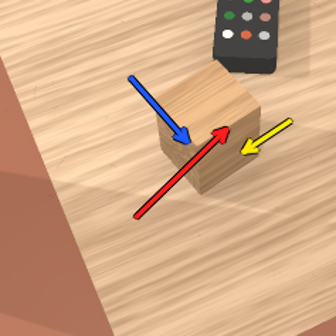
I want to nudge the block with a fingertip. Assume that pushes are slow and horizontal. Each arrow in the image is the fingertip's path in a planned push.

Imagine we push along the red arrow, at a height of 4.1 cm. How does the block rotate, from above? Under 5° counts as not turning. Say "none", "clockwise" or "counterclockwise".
counterclockwise
